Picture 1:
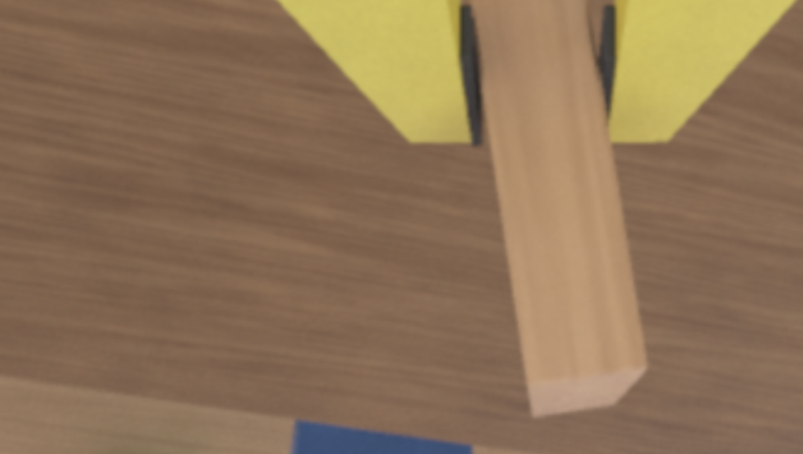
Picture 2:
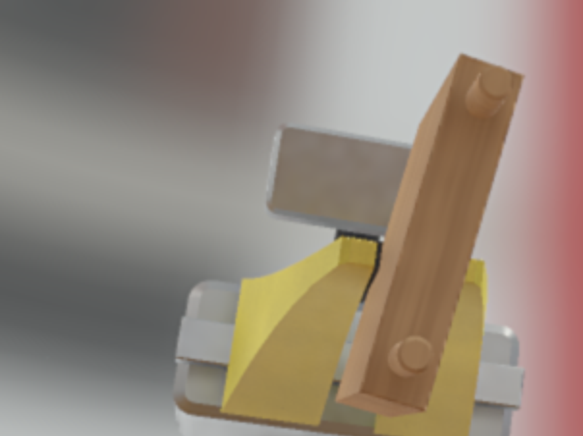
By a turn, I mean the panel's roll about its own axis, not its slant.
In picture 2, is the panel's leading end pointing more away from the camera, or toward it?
Toward
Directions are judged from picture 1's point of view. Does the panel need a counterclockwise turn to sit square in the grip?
No
